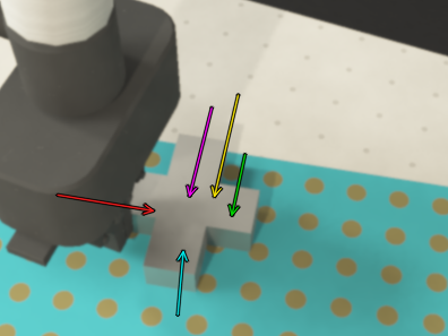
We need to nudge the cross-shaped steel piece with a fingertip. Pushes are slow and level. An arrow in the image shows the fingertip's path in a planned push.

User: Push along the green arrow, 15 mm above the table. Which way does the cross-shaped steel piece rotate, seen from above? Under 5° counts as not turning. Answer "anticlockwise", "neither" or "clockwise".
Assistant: clockwise
